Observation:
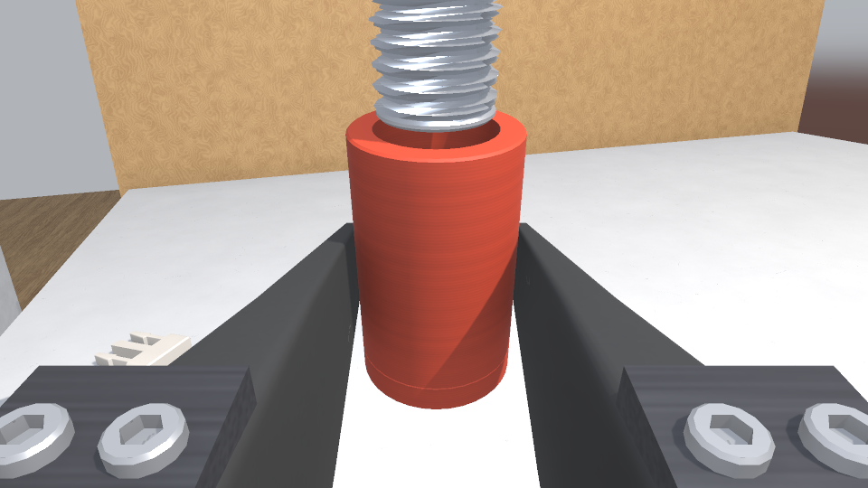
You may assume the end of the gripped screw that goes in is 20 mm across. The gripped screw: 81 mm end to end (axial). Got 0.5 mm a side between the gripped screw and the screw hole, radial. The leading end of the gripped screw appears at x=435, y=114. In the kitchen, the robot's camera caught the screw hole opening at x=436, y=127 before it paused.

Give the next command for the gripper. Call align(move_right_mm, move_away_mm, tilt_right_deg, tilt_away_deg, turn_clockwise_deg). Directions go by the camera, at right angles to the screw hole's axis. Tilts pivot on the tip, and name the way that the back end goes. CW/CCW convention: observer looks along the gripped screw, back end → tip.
align(0.1, 0.0, 0, 0, 0)
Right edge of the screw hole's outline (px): x=500, y=126
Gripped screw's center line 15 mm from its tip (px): x=435, y=14
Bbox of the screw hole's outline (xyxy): [371, 108, 500, 149]
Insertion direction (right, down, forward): [0.00, 0.87, 0.50]
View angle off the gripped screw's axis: 74°
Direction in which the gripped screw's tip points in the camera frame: [0.00, 0.87, 0.49]
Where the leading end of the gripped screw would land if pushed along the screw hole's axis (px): x=435, y=126
